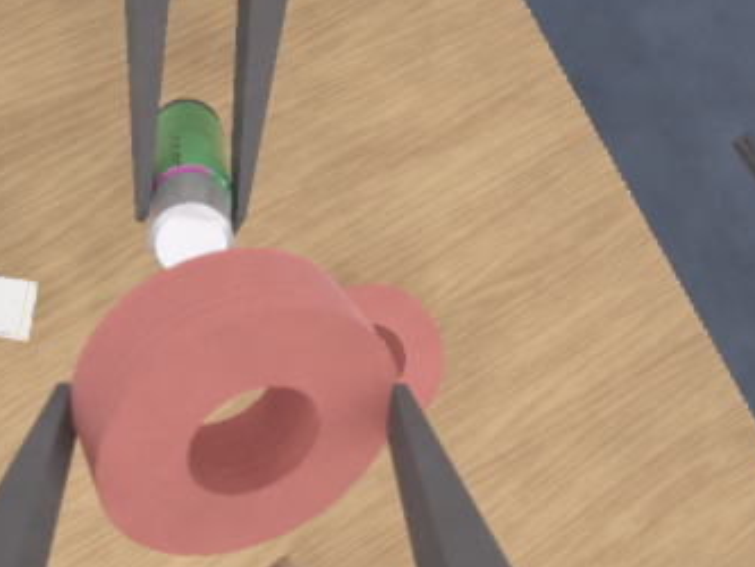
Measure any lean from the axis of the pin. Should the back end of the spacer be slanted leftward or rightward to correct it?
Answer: It should be slanted leftward.
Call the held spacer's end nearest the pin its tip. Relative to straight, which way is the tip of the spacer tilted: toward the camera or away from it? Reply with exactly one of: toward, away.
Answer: toward
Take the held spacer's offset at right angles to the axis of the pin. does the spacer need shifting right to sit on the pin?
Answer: no
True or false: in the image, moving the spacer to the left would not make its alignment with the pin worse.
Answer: True
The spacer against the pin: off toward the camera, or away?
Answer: toward the camera
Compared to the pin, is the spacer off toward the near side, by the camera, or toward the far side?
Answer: Toward the near side, 7.6 mm.
